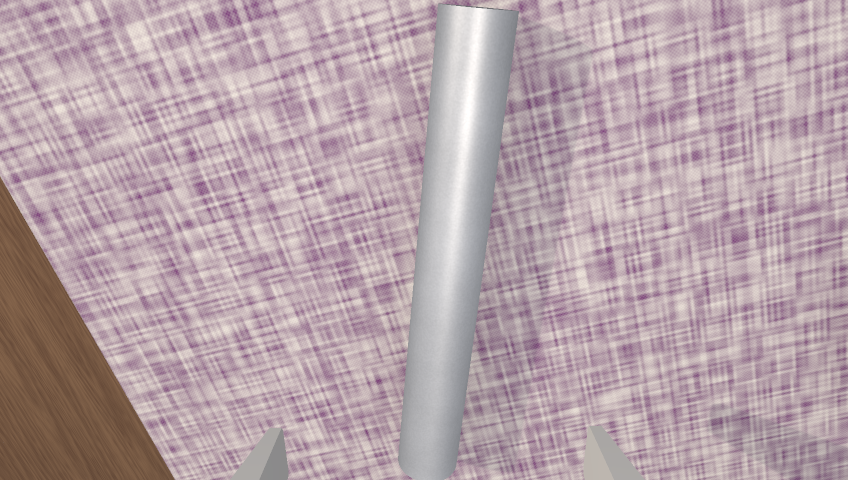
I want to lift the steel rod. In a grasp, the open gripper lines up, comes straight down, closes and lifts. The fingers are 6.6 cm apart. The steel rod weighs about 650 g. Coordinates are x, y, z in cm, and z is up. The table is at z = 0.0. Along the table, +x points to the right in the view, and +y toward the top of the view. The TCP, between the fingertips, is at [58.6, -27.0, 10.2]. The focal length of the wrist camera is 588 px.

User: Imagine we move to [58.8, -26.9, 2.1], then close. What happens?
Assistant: It slips out of the fingers as they lift.

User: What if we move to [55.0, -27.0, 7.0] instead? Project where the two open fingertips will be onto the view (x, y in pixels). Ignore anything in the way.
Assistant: [178, 364] and [420, 362]

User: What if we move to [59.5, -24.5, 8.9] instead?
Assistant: [326, 319] and [620, 316]

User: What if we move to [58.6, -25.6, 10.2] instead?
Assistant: [279, 399] and [592, 396]

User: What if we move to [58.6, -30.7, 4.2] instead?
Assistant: [335, 409] and [530, 408]
